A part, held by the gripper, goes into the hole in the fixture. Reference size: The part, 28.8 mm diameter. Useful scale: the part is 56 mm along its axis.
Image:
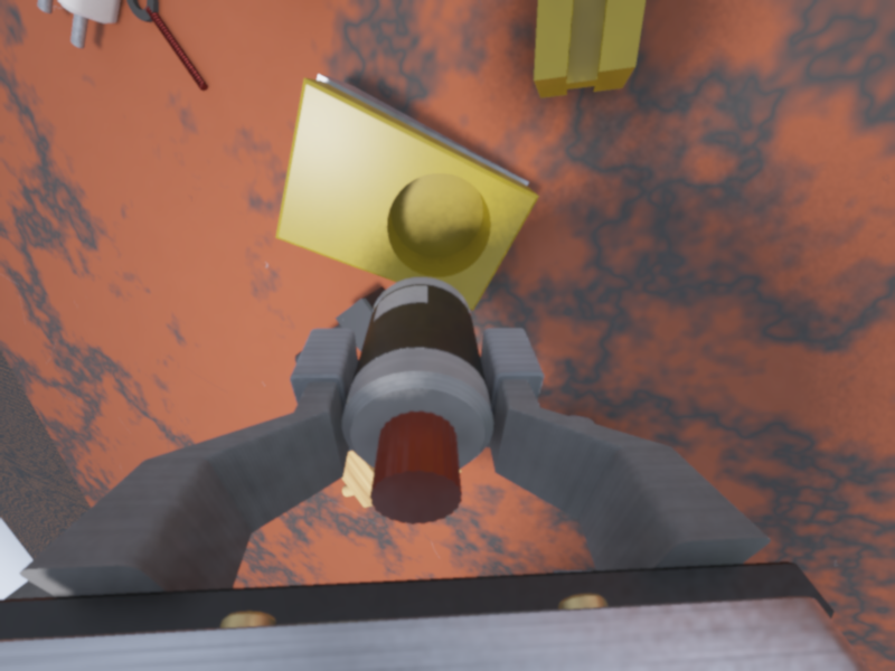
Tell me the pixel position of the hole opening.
[439, 229]

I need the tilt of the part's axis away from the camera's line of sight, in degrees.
30.0°

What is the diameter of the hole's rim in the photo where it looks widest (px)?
105 px

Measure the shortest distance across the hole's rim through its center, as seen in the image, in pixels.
103 px

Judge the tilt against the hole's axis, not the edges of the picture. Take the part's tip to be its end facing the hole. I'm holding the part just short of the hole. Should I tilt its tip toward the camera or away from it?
Toward the camera.

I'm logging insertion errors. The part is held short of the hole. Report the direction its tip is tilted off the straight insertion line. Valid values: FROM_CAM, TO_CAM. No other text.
FROM_CAM

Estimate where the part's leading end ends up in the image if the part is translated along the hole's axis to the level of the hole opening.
[421, 275]

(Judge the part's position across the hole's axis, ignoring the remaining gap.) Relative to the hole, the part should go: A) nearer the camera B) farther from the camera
A

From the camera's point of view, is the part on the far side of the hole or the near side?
The far side

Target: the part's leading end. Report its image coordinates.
[422, 320]

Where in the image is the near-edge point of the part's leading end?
[418, 281]

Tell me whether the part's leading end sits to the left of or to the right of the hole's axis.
left

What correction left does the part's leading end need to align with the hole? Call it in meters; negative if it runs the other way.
-0.0072

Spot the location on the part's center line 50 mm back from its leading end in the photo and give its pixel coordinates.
[417, 465]

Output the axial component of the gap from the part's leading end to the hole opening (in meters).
0.0306 m

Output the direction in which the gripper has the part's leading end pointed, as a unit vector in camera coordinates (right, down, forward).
[-0.03, -0.54, 0.84]

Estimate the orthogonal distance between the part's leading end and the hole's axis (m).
0.0179 m
